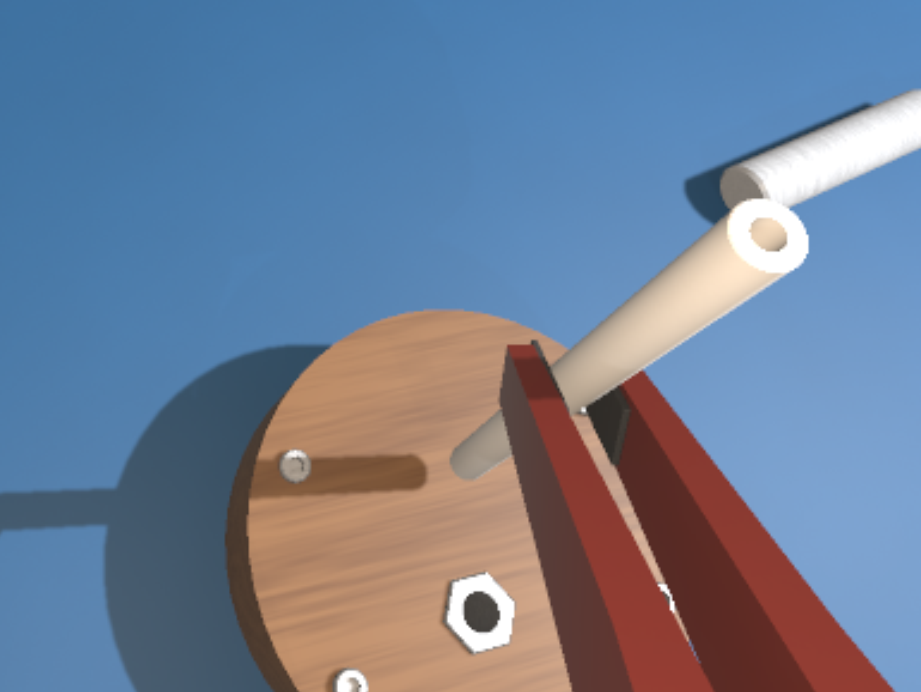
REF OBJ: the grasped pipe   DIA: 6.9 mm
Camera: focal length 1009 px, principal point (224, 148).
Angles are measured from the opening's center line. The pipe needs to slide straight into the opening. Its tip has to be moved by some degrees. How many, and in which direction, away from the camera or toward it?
8 degrees, toward the camera.
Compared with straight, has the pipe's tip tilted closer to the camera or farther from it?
Farther from the camera.
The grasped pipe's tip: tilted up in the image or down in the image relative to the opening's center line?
Down
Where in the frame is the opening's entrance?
(481, 612)
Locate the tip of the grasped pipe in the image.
(467, 462)
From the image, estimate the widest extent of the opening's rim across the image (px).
44 px
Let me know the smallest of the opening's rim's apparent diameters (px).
36 px
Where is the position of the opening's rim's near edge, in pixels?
(463, 617)
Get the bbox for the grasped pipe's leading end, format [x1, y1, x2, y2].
[449, 444, 485, 480]
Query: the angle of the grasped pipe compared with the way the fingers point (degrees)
52°
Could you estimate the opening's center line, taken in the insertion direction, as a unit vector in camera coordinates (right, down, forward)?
[-0.14, 0.43, 0.89]
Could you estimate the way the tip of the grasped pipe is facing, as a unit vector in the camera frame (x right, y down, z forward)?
[0.00, 0.44, 0.90]
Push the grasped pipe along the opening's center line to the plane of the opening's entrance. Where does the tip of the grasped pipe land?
(452, 468)
